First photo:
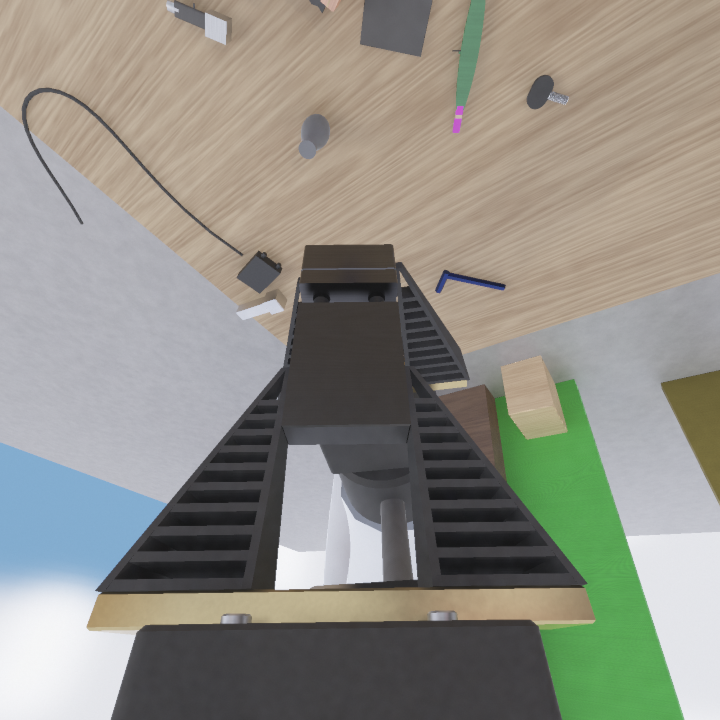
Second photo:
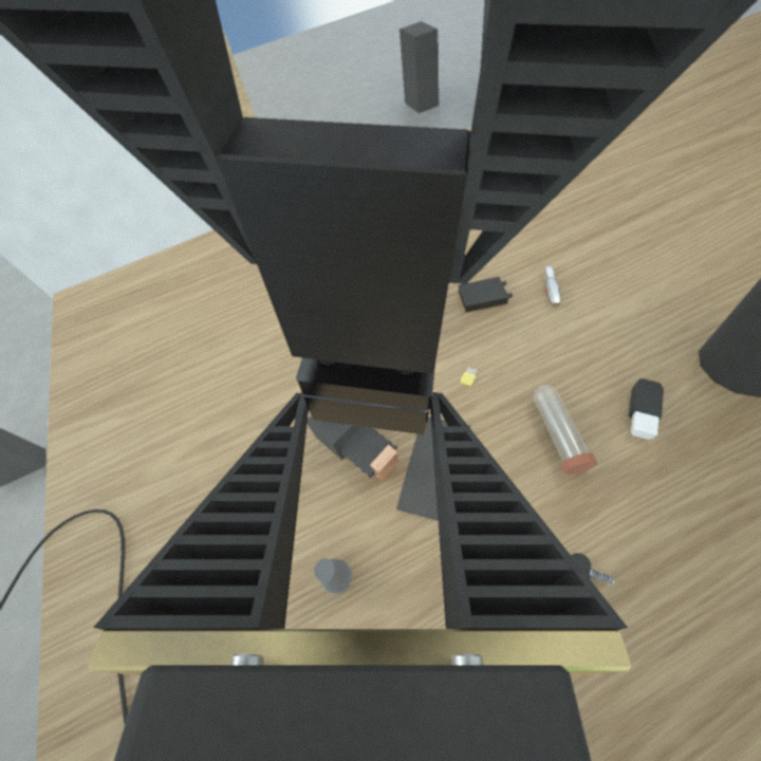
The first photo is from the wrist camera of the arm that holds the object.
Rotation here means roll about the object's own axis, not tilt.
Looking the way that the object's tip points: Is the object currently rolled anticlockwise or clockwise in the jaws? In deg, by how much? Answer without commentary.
0°
